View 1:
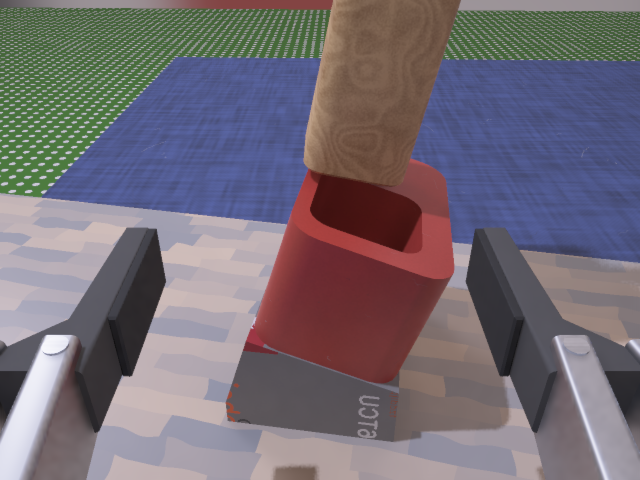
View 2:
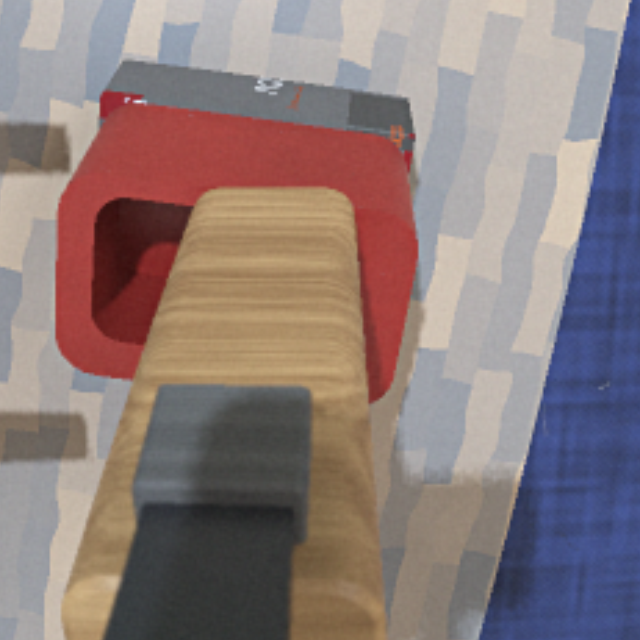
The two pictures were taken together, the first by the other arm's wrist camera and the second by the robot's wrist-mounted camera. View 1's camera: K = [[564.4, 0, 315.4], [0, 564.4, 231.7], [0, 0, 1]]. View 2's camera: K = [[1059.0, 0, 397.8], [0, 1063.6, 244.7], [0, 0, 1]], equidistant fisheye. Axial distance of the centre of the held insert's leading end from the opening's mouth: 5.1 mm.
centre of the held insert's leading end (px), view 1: (351, 159)
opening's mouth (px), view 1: (369, 209)
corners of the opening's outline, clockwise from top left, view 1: (323, 167), (421, 202), (422, 259), (306, 218)
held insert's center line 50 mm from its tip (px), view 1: (387, 20)
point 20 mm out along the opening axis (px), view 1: (390, 158)
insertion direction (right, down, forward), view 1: [-0.29, 0.79, 0.53]
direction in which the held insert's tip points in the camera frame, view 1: [-0.20, 0.82, 0.54]
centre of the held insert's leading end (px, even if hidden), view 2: (274, 262)
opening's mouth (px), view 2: (172, 279)
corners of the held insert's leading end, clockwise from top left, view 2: (197, 191), (349, 191), (348, 330), (203, 330)
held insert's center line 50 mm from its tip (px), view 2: (262, 366)
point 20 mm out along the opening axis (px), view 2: (160, 323)
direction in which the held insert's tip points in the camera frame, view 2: [-0.06, -0.36, 0.93]
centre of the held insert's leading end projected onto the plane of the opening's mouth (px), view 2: (275, 252)
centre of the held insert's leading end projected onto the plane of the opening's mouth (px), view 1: (347, 171)
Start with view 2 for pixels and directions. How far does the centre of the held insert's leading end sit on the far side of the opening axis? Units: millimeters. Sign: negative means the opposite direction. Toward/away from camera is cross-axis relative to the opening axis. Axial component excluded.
-12.4
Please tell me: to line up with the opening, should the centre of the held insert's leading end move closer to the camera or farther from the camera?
farther
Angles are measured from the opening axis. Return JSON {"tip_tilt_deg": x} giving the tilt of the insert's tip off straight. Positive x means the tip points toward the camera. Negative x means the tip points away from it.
{"tip_tilt_deg": -6}
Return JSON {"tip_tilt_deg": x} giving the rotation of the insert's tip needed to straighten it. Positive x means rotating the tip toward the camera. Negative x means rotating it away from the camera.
{"tip_tilt_deg": 6}
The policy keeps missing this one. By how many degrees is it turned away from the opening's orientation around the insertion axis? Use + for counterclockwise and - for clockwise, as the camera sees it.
8°
